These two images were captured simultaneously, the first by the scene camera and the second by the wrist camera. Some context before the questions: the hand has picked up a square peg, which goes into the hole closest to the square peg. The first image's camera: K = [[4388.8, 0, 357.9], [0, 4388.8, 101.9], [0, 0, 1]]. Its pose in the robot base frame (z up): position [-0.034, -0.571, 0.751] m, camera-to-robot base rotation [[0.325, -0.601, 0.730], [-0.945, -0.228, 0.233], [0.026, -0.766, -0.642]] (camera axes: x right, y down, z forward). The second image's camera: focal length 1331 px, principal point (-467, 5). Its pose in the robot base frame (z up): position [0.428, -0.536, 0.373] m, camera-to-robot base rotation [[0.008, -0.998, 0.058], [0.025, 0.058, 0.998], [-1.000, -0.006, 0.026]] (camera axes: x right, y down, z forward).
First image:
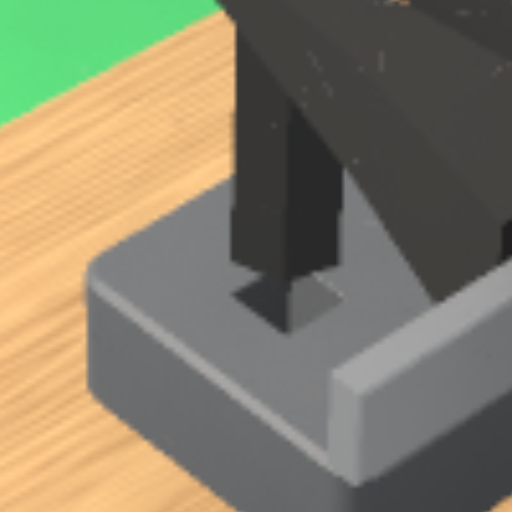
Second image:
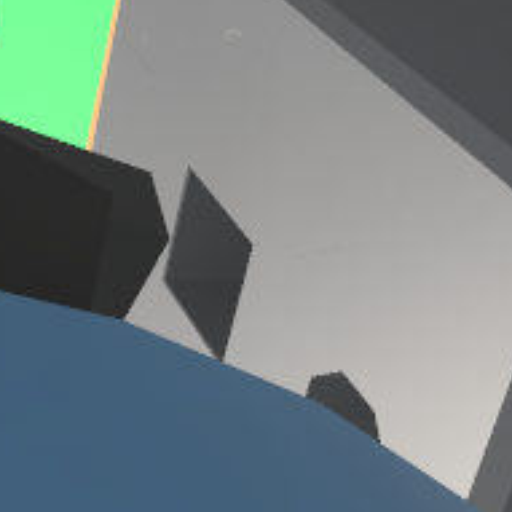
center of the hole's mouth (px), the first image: (289, 296)
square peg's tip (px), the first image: (285, 263)
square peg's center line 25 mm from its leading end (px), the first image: (290, 100)
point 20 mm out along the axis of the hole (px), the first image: (291, 193)
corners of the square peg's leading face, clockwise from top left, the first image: (230, 261), (287, 243), (339, 265), (283, 283)
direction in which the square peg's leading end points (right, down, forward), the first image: [-0.03, 0.94, 0.33]
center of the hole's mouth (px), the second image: (204, 263)
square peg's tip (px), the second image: (130, 256)
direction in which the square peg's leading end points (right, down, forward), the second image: [0.93, 0.33, -0.15]
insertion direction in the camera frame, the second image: [1.00, 0.01, -0.03]
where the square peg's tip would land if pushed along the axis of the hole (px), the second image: (199, 257)
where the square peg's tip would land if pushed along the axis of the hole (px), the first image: (284, 293)
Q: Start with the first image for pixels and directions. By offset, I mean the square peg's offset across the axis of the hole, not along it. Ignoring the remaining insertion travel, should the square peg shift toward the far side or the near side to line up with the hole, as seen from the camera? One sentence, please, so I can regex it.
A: It should shift toward the near side.
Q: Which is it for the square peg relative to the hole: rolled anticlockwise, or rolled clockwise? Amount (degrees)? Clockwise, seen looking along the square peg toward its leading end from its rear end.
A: 0 degrees
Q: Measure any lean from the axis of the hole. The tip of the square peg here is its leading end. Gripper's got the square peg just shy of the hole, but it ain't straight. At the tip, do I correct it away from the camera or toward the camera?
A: Away
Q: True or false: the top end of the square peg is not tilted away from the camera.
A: False
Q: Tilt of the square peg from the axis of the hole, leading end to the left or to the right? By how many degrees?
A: left, 1 degree
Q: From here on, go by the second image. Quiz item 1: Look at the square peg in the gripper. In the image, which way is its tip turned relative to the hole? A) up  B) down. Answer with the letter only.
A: B
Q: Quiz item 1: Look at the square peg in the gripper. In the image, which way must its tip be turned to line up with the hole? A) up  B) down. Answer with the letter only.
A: A
